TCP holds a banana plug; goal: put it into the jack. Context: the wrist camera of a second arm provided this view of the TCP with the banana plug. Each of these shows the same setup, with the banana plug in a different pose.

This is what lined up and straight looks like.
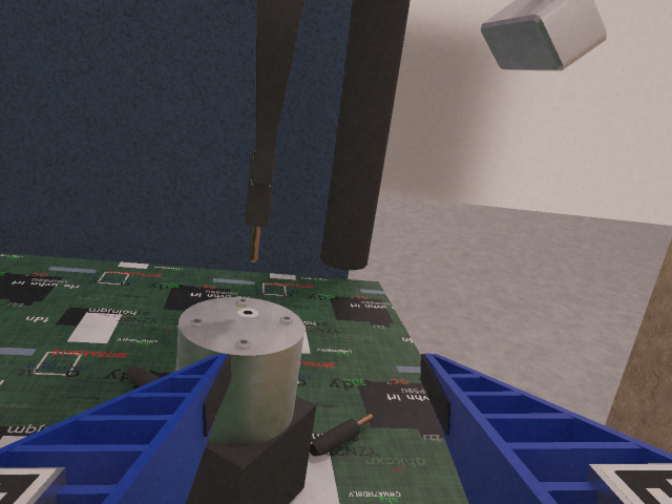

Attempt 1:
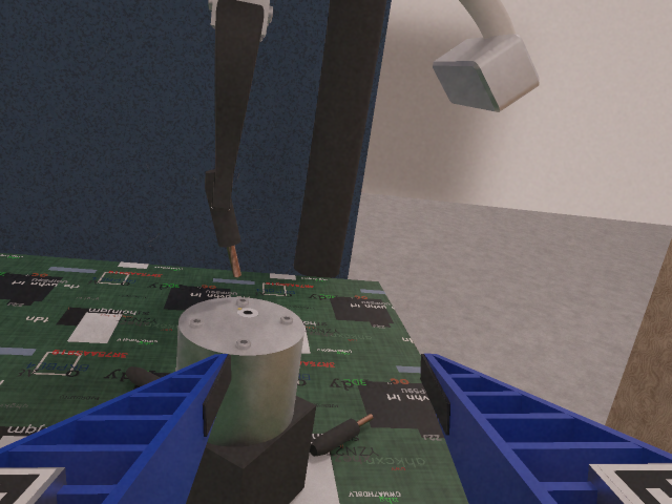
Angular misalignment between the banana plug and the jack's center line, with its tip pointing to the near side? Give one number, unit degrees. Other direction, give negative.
-2
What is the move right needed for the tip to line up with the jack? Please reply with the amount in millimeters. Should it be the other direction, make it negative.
+7
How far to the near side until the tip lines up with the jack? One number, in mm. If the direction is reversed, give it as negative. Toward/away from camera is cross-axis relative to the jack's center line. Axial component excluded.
+15
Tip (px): (237, 276)
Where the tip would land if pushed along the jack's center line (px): (235, 298)

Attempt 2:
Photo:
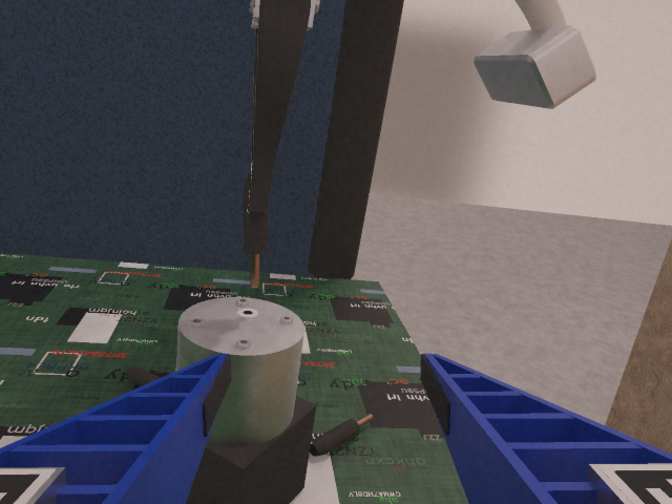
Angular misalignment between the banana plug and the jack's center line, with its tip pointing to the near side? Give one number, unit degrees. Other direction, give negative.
0
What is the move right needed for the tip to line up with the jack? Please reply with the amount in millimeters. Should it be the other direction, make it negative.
-2
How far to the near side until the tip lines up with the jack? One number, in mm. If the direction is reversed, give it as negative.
-2
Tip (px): (254, 286)
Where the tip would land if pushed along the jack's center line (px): (251, 314)

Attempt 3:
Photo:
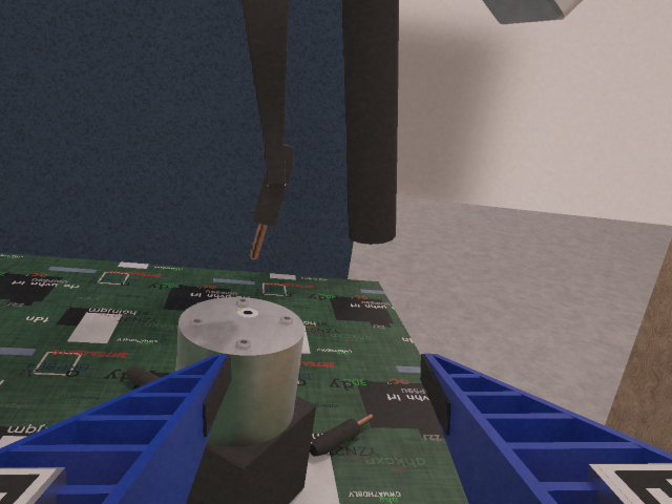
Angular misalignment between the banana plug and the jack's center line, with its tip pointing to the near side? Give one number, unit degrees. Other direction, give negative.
+2
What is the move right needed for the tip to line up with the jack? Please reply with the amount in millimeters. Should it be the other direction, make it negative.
0
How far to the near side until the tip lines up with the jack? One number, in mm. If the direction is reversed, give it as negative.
0
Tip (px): (252, 258)
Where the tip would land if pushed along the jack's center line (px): (247, 312)

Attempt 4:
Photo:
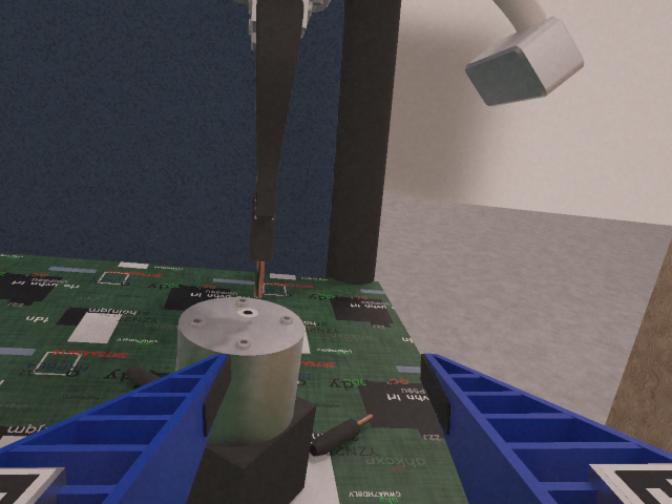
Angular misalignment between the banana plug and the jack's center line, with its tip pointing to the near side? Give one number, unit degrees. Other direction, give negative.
+9
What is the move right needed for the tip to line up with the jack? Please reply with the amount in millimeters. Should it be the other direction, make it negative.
-4
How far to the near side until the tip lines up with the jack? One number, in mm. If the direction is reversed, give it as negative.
-6
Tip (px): (258, 297)
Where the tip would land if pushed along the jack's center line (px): (255, 319)

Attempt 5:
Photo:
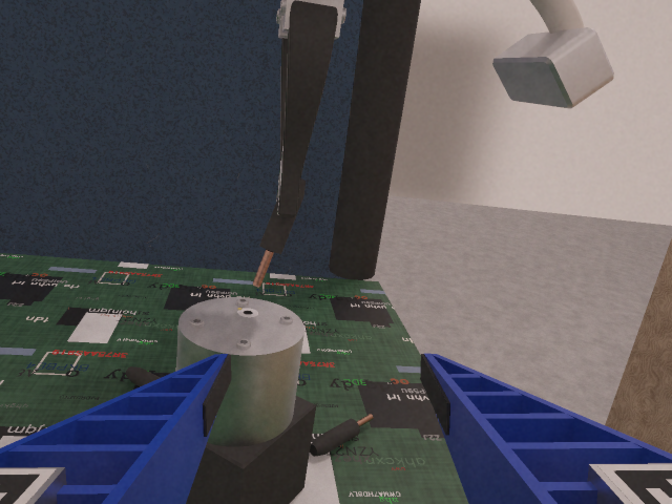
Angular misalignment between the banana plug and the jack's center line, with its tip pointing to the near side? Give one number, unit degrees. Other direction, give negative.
+14
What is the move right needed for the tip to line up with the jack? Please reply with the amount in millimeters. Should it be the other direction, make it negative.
-3
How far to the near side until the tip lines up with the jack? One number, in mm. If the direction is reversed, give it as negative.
-3
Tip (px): (256, 286)
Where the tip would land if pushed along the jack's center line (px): (253, 315)

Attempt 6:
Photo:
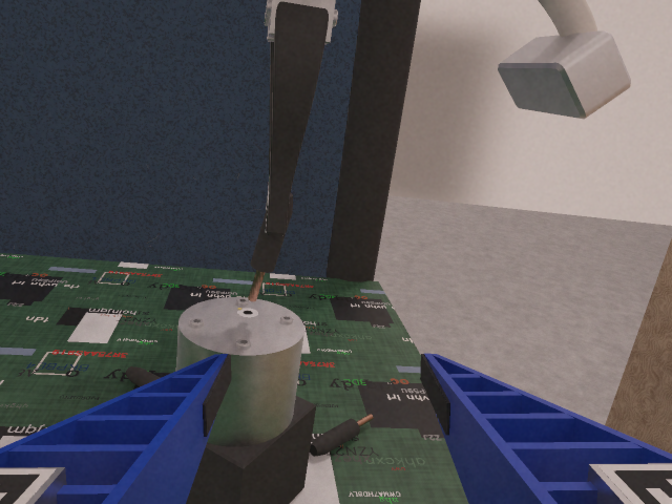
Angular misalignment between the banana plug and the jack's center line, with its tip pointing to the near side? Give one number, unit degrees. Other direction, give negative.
-6
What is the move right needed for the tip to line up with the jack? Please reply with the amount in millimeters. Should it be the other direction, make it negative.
-1
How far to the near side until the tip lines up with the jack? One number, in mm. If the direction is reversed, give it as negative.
-8
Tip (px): (251, 300)
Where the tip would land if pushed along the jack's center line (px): (249, 320)

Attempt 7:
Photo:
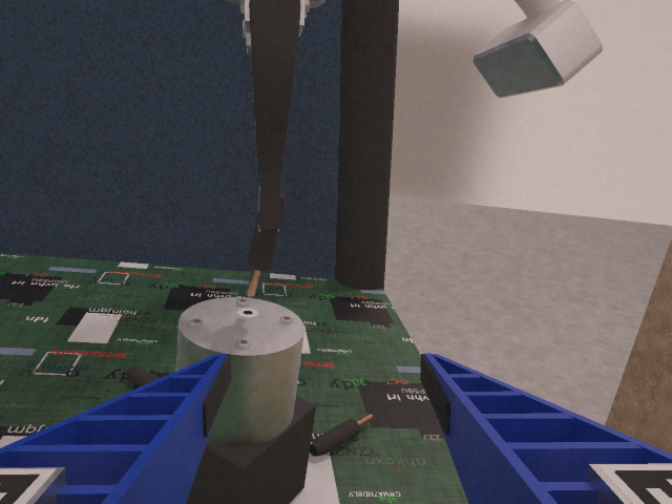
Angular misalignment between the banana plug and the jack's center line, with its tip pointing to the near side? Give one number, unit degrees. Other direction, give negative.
-13
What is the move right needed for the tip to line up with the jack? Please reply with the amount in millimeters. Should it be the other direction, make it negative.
0
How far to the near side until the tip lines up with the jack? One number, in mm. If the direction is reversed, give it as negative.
-4
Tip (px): (250, 294)
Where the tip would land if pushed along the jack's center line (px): (248, 316)
